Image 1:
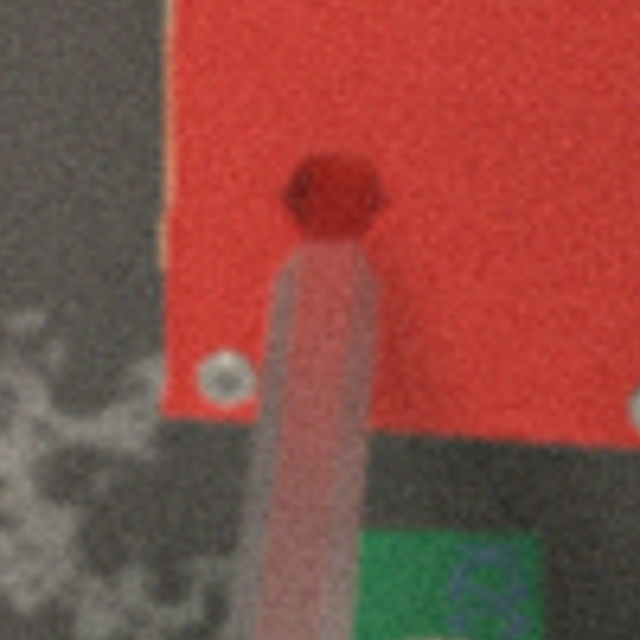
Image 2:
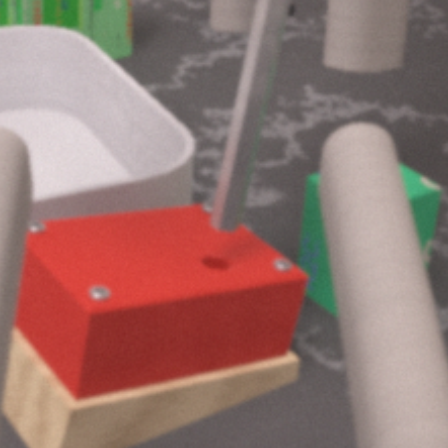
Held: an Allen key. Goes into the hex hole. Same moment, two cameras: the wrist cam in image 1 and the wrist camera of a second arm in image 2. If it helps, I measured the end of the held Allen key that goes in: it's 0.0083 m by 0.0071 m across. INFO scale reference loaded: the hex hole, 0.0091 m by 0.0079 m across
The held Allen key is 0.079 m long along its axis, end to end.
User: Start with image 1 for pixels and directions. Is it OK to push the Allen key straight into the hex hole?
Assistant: Yes. It's lined up and straight, so slide it straight in.
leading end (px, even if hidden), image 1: (327,278)
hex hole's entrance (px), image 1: (334,203)
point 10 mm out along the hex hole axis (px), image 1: (327,273)
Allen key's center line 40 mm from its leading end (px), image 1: (292,611)
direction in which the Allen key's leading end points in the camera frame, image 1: [0.11, -0.72, 0.68]
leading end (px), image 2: (224,227)
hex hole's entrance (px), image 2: (216,261)
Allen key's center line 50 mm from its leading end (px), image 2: (263,51)
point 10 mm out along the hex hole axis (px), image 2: (224,229)
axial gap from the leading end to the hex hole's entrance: 10.6 mm
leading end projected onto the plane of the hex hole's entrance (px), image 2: (216,261)
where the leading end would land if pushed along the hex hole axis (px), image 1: (335,203)
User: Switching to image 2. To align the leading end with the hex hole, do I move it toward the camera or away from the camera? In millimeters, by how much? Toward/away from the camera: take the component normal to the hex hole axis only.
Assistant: toward, 0.1 mm
